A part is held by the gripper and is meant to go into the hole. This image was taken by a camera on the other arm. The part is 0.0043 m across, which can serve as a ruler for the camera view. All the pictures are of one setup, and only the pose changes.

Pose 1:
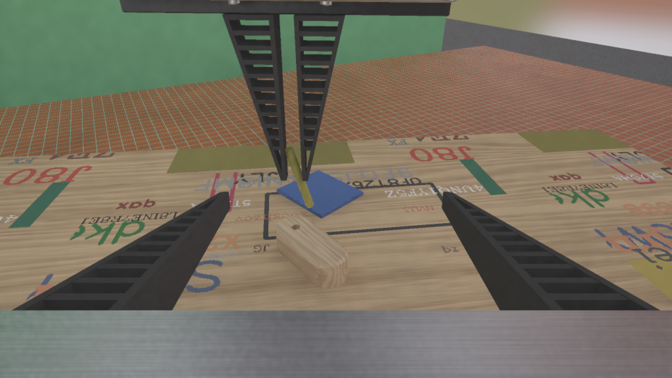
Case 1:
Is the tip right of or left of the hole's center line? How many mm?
right, 8.8 mm
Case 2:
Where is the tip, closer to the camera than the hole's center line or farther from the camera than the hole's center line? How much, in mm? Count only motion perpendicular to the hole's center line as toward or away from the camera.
closer, 5.0 mm
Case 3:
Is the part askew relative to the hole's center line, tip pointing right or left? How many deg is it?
right, 16°
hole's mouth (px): (295, 226)

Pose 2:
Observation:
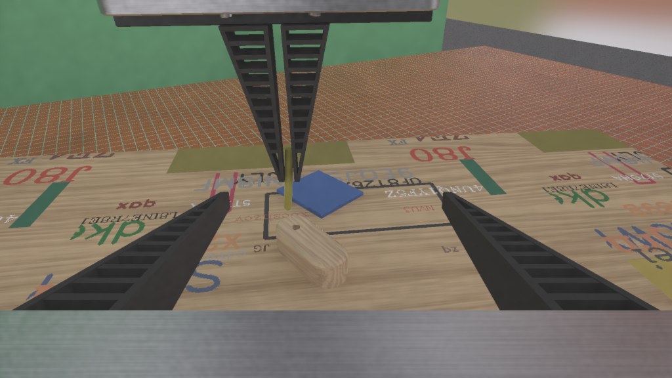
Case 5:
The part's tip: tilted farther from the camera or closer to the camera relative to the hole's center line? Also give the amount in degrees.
closer, 5°
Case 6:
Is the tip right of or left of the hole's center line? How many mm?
left, 3.8 mm
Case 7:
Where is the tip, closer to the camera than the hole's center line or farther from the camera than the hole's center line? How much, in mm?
farther, 1.0 mm
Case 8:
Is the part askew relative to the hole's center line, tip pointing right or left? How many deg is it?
left, 5°
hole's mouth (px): (295, 226)
